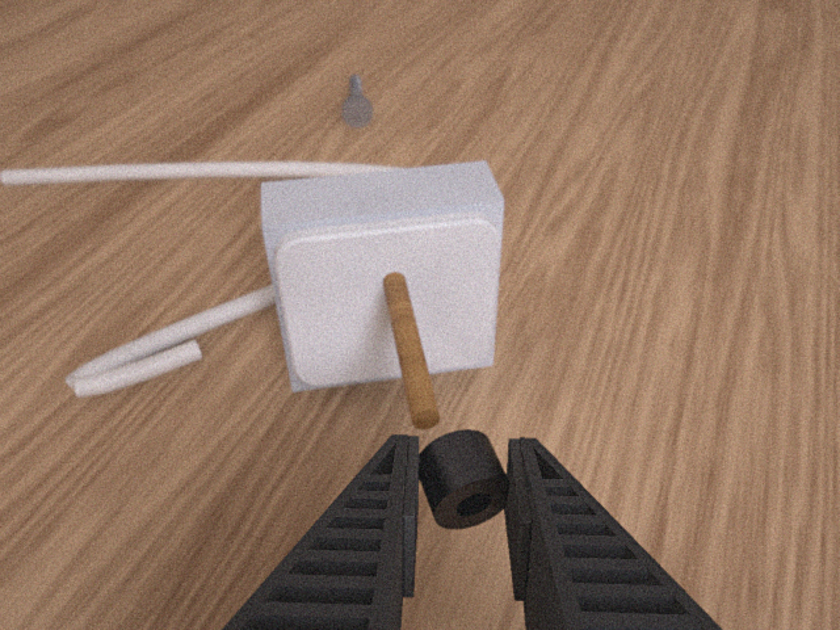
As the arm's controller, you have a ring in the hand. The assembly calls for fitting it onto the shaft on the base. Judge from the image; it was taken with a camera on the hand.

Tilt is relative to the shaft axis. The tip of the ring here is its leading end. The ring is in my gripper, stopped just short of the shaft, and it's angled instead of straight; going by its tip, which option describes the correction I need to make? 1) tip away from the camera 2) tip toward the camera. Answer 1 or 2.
1
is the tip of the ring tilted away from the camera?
no
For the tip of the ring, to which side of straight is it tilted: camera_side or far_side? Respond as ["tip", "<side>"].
["tip", "camera_side"]
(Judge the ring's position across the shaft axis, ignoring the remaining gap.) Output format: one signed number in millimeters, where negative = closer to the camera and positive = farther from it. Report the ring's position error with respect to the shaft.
-7.6
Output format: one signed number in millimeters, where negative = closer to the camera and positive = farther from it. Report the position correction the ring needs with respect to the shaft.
7.6
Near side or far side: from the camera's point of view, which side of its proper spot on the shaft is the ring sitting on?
Near side
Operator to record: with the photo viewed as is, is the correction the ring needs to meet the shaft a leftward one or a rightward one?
Leftward
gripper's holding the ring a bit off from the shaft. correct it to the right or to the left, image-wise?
to the left
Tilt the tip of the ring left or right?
Right
